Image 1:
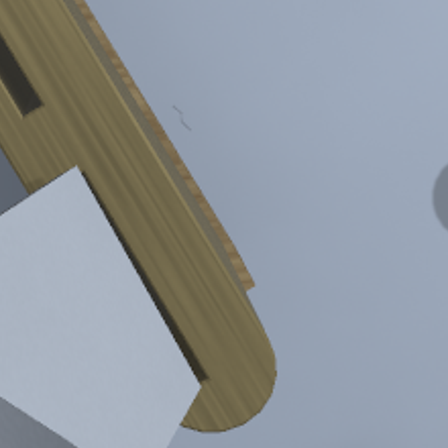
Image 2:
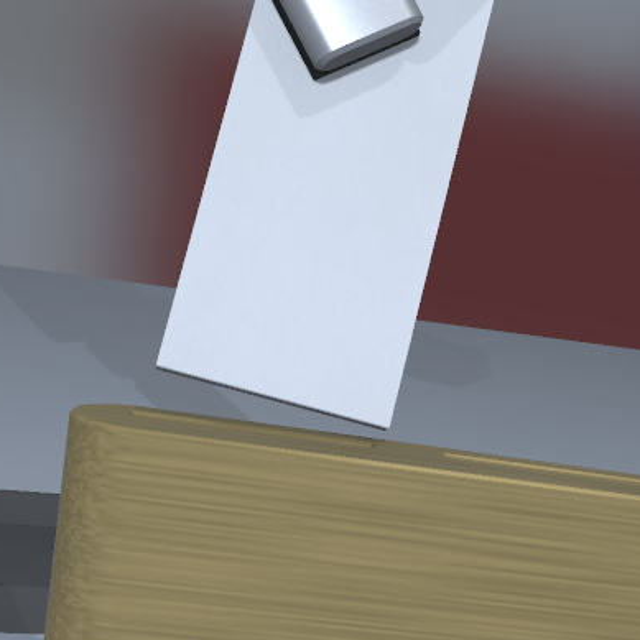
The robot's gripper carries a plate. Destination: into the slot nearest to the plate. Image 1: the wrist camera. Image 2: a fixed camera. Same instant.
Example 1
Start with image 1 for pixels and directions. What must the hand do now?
Swing the plate's rear end 19 deg right, pivoting on its leading end. Shift the plate 0.08 cm right and 0.21 cm away from the camera. Then slide it straight in.
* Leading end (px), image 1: (129, 277)
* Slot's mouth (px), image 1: (135, 281)
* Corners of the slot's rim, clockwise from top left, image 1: (63, 184), (83, 172), (208, 379), (187, 390)
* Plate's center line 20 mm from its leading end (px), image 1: (84, 325)
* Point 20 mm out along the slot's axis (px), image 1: (141, 324)
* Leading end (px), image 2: (273, 399)
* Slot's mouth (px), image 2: (254, 429)
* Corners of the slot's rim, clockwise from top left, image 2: (133, 410), (371, 443), (373, 447), (131, 414)
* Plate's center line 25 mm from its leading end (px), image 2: (313, 246)
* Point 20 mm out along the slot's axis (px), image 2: (272, 300)
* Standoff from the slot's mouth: 0.50 cm
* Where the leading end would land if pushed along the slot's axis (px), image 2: (269, 431)
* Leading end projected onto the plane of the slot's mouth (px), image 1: (127, 268)
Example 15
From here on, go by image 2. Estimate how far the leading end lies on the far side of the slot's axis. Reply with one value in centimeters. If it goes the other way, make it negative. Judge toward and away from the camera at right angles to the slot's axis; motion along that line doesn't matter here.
0.00
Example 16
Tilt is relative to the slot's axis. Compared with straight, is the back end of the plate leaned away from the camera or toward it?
Away from the camera
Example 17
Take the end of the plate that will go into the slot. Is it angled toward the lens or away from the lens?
Toward the lens
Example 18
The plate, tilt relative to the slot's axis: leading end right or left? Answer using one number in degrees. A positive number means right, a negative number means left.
-6
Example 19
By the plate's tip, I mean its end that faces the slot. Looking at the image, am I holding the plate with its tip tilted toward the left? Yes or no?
Yes
